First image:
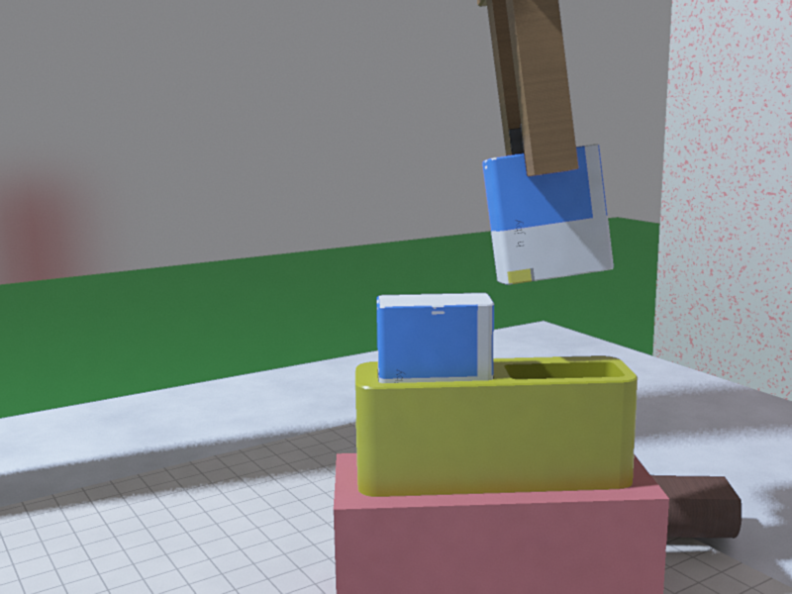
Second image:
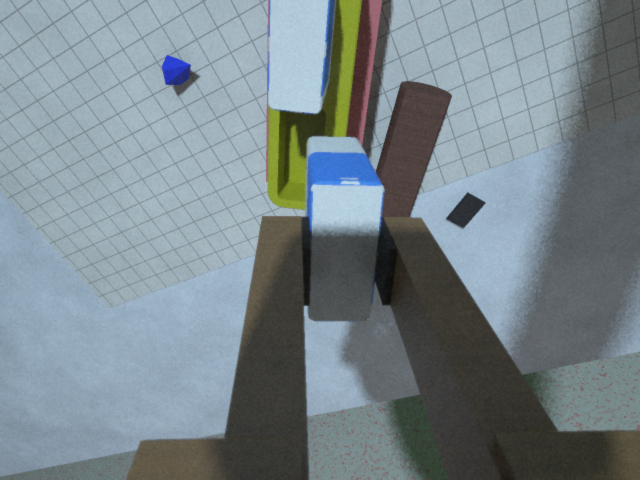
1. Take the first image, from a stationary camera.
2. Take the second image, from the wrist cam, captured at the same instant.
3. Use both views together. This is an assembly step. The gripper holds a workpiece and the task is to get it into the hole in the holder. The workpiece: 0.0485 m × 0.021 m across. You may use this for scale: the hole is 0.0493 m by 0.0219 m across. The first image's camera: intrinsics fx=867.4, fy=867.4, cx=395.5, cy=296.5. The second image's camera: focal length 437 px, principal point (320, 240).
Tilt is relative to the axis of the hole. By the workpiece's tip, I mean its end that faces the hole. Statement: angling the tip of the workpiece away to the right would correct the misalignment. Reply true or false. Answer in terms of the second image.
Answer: true
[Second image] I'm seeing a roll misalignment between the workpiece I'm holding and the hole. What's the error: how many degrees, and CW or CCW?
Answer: 3° CCW
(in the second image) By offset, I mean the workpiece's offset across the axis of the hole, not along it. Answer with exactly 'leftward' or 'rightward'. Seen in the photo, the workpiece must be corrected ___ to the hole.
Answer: leftward
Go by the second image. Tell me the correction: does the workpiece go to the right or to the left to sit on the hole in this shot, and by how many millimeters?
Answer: To the left, 17.3 millimeters
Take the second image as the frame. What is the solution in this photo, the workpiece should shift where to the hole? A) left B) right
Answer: A
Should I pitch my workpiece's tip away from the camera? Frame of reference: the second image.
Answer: No.
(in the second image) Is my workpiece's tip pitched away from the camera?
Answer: Yes.
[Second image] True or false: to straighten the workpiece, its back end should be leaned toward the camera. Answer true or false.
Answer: false
